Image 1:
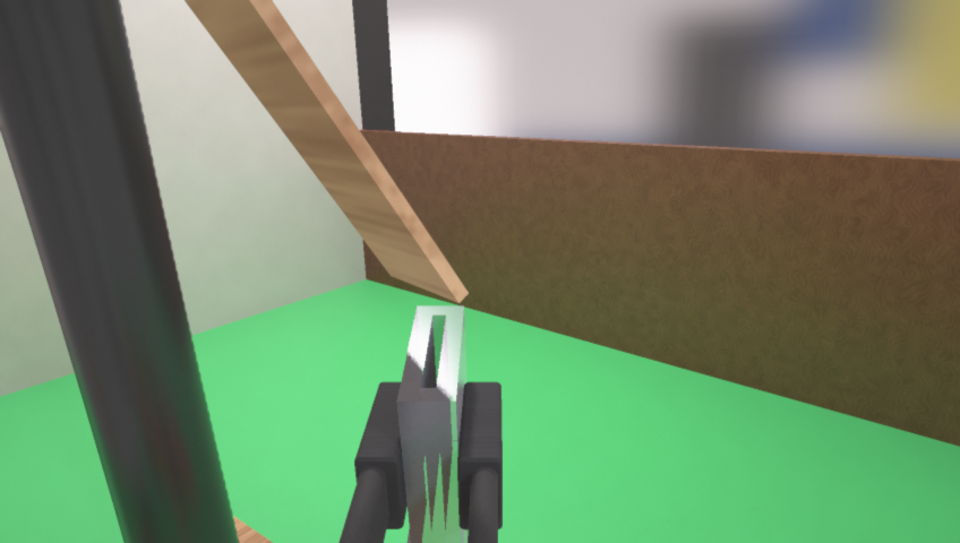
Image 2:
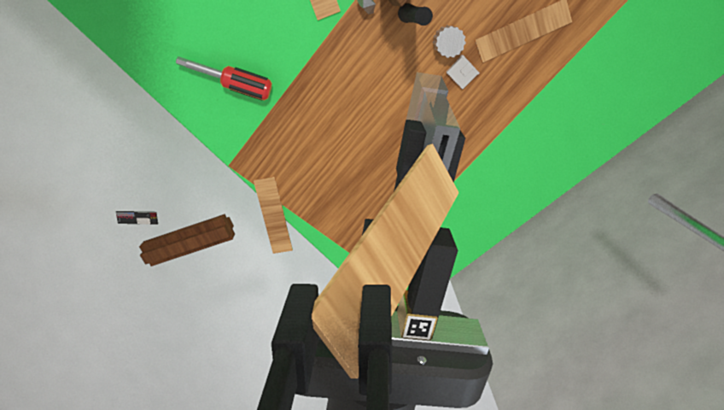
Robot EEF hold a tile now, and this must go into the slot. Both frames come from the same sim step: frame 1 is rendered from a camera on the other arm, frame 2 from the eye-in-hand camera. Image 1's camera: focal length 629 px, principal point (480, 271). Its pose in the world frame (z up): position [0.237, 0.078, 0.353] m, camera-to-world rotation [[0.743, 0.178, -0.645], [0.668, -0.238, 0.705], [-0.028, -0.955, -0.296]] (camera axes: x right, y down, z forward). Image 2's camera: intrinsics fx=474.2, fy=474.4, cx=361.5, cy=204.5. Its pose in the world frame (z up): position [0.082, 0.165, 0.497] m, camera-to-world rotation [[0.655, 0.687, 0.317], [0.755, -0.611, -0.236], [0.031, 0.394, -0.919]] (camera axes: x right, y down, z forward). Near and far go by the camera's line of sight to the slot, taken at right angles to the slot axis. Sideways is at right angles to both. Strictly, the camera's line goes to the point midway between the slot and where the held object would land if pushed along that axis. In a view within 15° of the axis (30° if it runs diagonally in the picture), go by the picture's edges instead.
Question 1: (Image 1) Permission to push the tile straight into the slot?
No. Swing the tile's back end 27° right and 6° farther from the camera, pivoting on its tip. Turn it 42° clockwise, as seen from its back end. Move the tile 0.6 mm right and 2.8 mm closer to the camera. Then slide it straight in.
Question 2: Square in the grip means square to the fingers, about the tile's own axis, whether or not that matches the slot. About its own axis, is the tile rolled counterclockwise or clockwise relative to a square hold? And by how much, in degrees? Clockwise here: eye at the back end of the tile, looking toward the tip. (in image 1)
Counterclockwise, 32°
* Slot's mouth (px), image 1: (434, 348)
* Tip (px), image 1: (427, 284)
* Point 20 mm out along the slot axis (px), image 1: (428, 255)
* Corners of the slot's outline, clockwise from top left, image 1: (432, 315), (446, 315), (436, 388), (420, 388)
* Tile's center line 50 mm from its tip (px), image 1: (253, 41)
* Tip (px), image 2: (443, 169)
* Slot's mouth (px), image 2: (439, 160)
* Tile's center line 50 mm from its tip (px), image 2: (394, 246)
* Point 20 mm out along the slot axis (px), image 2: (446, 184)
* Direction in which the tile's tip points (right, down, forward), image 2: [0.44, -0.56, 0.70]
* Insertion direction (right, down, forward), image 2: [-0.02, -0.56, 0.83]
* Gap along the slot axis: 12.5 mm
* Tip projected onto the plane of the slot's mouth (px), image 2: (438, 154)
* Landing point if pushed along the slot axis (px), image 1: (430, 340)
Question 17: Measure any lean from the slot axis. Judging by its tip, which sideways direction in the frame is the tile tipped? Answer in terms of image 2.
Right
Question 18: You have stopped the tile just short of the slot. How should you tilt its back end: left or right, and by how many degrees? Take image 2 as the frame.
Right, 27°
